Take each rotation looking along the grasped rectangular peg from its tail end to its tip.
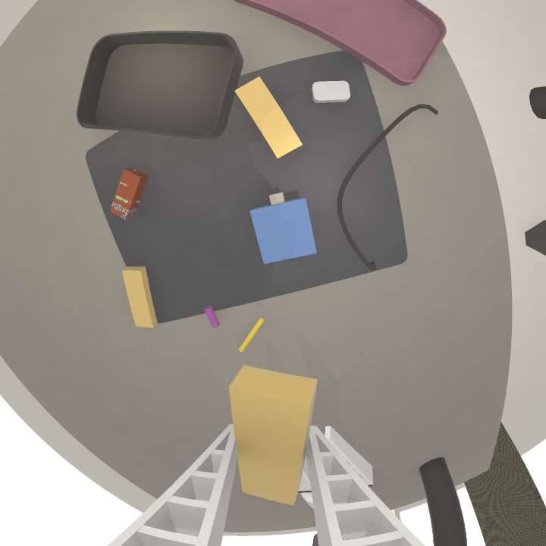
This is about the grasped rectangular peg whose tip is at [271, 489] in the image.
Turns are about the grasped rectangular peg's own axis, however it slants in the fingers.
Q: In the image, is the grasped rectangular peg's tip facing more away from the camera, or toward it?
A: away
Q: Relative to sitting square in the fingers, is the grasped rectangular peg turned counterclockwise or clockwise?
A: clockwise
